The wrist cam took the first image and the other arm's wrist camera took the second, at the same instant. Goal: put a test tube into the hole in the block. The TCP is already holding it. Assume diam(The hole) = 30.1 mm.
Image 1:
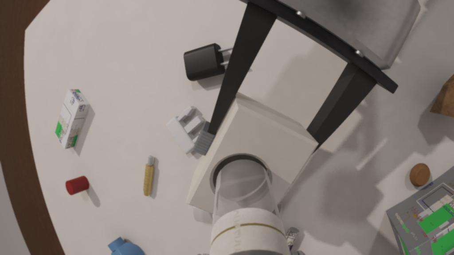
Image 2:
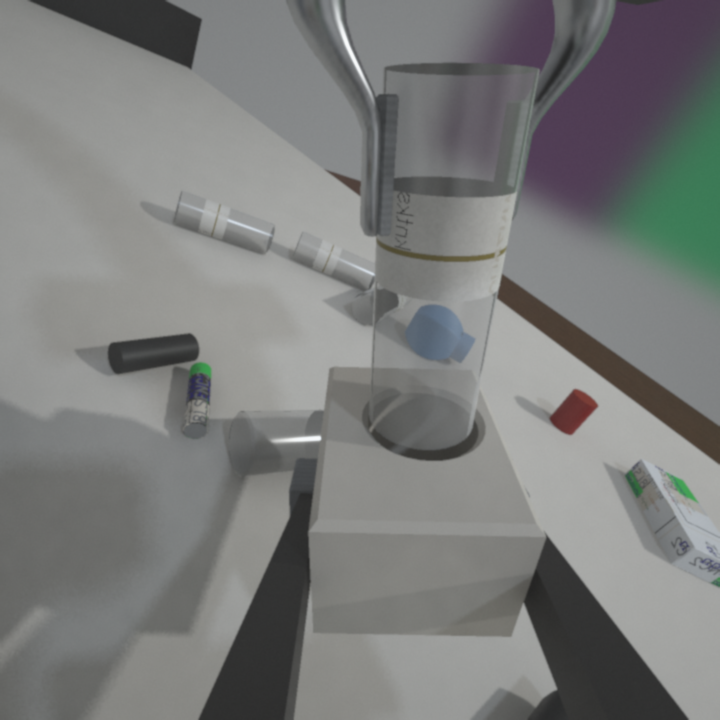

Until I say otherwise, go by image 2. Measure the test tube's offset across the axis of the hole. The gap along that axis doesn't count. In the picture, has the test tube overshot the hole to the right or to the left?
It has overshot to the left.

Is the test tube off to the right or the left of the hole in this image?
The left

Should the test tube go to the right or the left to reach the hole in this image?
The right
